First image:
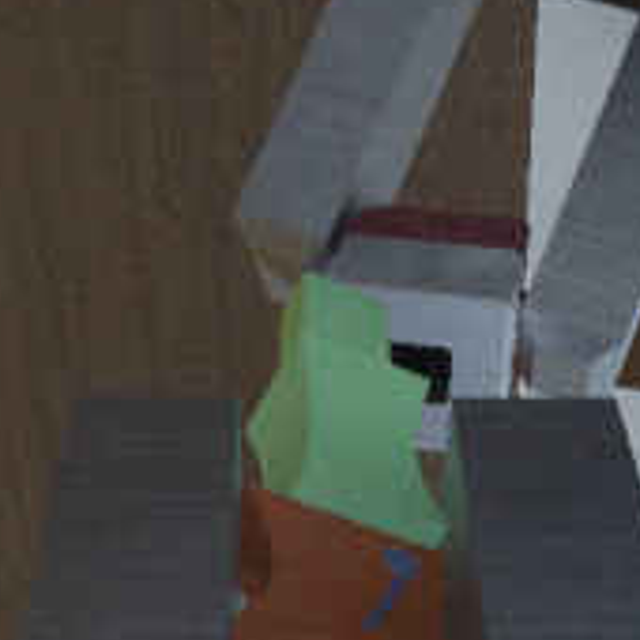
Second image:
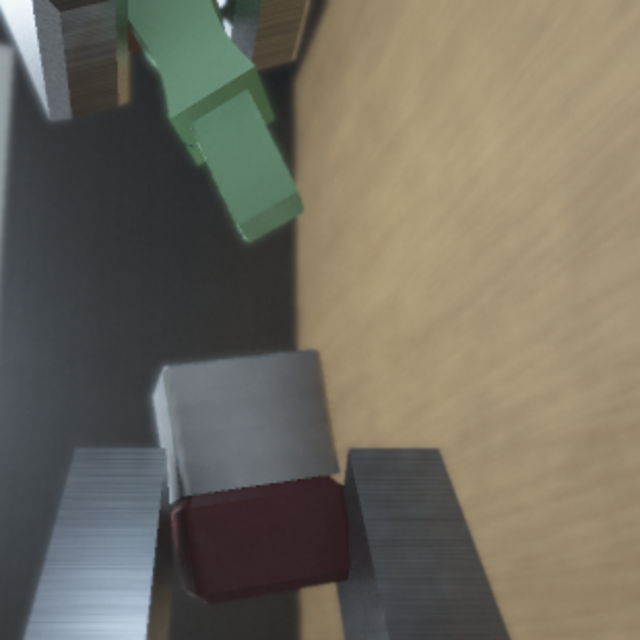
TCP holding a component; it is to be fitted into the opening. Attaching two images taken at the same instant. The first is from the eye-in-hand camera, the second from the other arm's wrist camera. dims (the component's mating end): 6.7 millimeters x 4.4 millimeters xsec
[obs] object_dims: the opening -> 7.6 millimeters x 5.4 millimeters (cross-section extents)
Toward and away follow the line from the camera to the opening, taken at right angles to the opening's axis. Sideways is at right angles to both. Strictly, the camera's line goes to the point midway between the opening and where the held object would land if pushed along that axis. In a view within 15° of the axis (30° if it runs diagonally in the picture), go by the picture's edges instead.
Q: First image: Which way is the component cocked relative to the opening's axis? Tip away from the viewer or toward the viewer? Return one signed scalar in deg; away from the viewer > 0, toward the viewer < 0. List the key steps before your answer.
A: Tip at x=332, y=308
30 mm back along its center line: x=343, y=593
If it were straight, that would be at x=229, y=503
The difference has a component of 49.1 px away from the viewer
At about 15.03 px/mm, that's 49.1 / 15.03 = 3.3 mm
Its back end leans asin(3.3 / 30) = 6° that way, so its tip points toward the viewer
Answer: -6

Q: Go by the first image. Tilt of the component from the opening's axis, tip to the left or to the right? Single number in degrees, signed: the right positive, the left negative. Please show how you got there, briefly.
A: Tip at x=332, y=308
30 mm back along its center line: x=343, y=593
If it were straight, that would be at x=229, y=503
The difference has a component of 141.2 px to the right
At about 18.0 px/mm, that's 141.2 / 18.0 = 7.8 mm
Its back end leans asin(7.8 / 30) = 15° that way, so its tip points to the left
Answer: -15

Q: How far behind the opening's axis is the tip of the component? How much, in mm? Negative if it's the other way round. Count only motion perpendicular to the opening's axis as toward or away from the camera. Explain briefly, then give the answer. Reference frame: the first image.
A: The first image: tip at x=332, y=308, opening at x=406, y=372
The second image: tip at x=272, y=218, opening at x=231, y=372
Let g be the gap along the axis, d the offset away from the first image's camera, and s the offset to the right in the first image
s ≈ -7.3 mm
In the first image it looks -2.6 mm out along the axis: 0.42 g + 0.91 d + 0.07 s = -2.6
In the second image it looks 14.0 mm out along the axis: 0.98 g - 0.2 d - 0.02 s = 14.0
Solving: g = 12.5 mm, d = -8.1 mm
Answer: -8.1

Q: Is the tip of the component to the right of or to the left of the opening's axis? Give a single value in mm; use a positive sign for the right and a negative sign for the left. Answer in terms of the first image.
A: -7.3

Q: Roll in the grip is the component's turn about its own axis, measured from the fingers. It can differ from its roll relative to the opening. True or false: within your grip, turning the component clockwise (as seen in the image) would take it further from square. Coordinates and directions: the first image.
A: True

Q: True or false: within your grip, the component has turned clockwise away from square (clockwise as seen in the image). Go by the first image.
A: True

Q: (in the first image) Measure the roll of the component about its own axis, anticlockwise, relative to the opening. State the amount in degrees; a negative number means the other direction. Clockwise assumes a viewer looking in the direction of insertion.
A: -25

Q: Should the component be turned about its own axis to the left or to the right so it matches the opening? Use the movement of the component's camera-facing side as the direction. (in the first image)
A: Left

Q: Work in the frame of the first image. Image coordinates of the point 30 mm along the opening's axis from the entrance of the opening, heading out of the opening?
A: x=341, y=553

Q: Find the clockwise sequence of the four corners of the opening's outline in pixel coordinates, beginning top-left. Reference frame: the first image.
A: x=363, y=338, x=453, y=348, x=448, y=406, x=360, y=396

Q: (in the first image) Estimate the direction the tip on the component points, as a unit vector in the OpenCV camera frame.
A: [0.00, -0.64, 0.77]

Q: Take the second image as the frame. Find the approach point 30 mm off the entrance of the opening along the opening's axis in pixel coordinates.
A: x=189, y=108

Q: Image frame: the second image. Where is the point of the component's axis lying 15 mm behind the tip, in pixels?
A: x=213, y=96

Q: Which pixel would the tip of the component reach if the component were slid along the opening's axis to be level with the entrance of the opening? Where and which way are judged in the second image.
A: x=292, y=343

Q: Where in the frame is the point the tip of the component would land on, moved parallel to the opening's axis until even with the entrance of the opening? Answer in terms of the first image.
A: x=361, y=254

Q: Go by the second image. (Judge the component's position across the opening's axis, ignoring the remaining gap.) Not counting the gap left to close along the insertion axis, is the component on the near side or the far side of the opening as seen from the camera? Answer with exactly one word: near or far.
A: near
